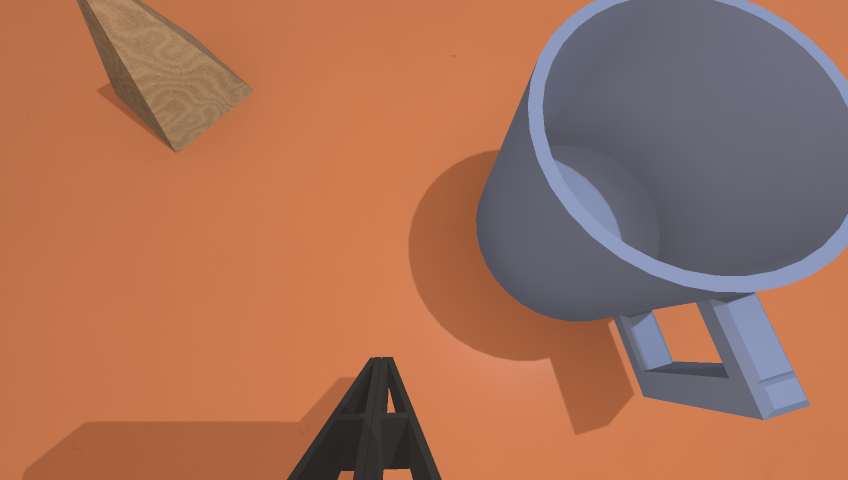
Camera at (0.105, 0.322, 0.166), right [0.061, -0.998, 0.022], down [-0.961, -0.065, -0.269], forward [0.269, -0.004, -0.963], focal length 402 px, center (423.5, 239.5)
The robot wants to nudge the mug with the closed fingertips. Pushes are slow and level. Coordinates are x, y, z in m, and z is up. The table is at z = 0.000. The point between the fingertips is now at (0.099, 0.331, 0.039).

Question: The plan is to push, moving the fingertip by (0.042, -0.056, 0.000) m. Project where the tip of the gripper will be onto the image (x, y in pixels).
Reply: (564, 246)

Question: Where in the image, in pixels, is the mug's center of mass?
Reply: (612, 212)

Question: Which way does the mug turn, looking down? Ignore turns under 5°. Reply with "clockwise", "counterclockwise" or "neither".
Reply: neither
